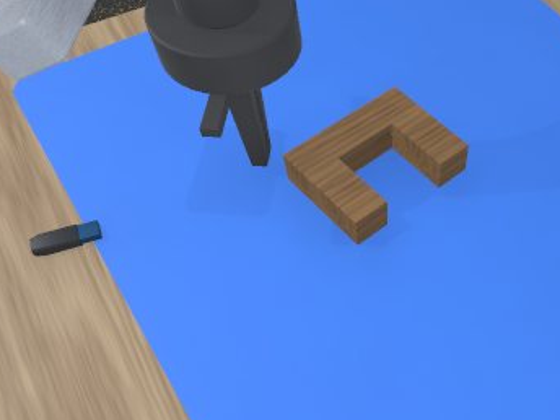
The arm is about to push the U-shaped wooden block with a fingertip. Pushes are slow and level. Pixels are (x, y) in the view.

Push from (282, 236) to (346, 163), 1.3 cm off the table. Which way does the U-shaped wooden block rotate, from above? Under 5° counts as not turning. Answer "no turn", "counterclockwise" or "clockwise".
clockwise
